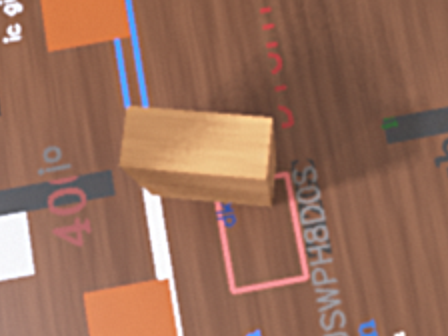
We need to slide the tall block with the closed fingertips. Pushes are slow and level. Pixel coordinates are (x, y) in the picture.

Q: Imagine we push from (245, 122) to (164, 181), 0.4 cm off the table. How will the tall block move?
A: It slides, and turns counterclockwise by about 25° (seen from above).
